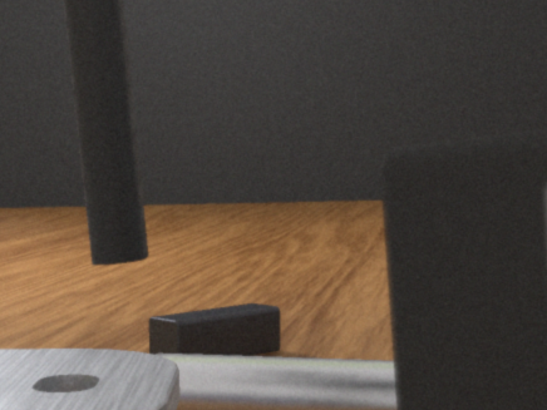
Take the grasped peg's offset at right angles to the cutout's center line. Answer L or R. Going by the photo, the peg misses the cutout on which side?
R
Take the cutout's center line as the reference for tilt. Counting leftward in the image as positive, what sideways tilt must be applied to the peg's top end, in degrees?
-4°
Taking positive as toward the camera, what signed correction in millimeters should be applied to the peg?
-1.8 mm
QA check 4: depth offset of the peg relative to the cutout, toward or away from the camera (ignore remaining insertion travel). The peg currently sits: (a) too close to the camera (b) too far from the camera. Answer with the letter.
a
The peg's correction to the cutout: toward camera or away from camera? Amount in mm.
Away from camera, 1.8 mm.
